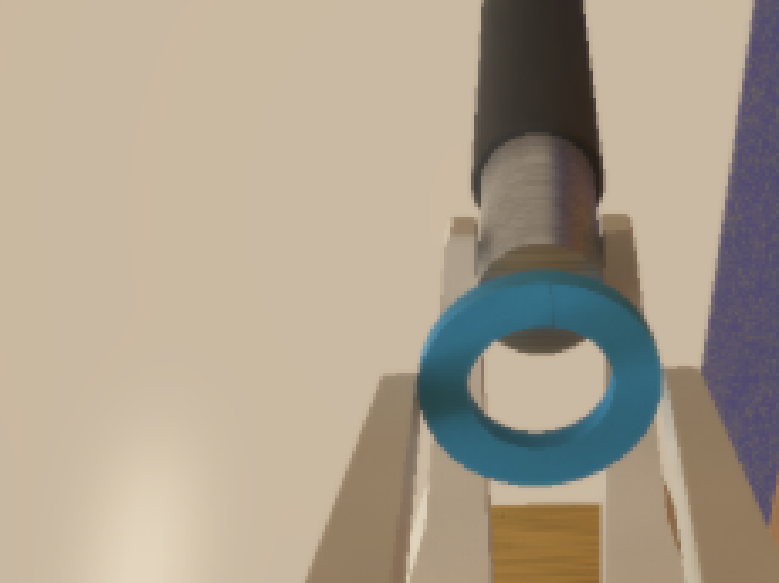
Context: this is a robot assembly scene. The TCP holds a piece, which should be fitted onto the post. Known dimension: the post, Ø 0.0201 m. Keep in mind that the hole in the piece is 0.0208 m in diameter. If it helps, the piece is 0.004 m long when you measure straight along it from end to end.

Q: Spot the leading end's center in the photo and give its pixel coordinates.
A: [539, 372]
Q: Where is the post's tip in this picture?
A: [541, 300]
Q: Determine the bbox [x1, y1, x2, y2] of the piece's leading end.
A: [419, 268, 658, 468]
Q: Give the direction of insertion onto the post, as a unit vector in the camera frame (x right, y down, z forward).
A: [0.00, -0.48, 0.88]
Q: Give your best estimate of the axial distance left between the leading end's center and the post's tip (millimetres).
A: 16.4 mm
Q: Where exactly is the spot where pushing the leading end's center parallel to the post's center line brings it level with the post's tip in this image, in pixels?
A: [537, 310]
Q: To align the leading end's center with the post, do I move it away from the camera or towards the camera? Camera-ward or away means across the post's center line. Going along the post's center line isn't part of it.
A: Towards
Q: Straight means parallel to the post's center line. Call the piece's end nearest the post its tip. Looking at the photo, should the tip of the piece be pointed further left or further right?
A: It should be pointed further right.
